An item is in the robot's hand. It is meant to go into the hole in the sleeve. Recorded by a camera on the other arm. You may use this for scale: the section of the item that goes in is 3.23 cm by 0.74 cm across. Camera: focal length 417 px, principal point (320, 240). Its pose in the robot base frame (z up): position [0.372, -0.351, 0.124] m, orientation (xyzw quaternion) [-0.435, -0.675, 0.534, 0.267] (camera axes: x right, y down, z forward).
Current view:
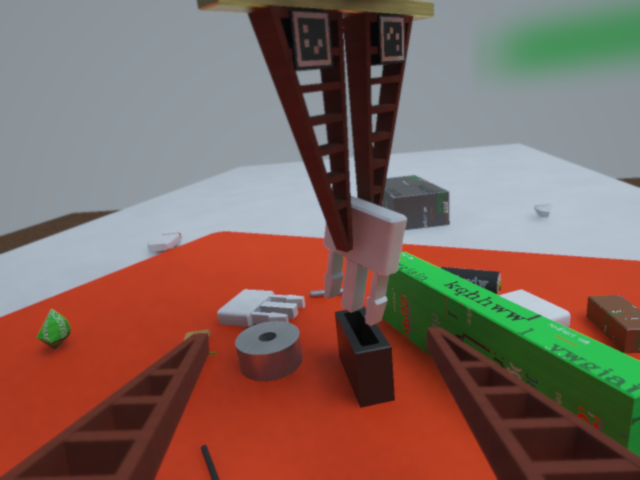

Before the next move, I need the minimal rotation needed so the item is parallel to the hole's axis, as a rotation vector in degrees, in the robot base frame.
[12, 1, 0]

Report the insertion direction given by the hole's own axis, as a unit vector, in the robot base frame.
[0.00, 0.00, -1.00]

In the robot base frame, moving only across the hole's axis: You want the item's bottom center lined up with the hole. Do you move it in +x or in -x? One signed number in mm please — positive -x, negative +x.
7

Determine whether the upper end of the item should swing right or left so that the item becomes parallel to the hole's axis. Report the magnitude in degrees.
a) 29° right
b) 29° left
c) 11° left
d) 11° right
c

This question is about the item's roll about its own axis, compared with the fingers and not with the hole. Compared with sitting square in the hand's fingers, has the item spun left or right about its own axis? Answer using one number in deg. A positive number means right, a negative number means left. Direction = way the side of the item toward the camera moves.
-5

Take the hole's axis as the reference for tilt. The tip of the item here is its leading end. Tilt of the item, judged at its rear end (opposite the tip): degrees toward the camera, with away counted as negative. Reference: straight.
5°

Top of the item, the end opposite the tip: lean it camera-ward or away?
Away

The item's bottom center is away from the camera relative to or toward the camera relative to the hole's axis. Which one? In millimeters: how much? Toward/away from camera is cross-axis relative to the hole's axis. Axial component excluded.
6 mm toward

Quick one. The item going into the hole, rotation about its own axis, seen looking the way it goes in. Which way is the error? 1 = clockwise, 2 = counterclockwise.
2
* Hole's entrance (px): (360, 327)
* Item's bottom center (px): (351, 307)
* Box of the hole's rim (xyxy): [343, 310, 380, 346]
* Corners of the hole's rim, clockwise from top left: (343, 313), (359, 310), (380, 343), (361, 346)
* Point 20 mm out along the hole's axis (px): (357, 287)
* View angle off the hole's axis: 61°
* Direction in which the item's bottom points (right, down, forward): [-0.09, 0.92, 0.38]
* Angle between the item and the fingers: 10°
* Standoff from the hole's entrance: 13 mm
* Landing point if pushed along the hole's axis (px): (354, 334)
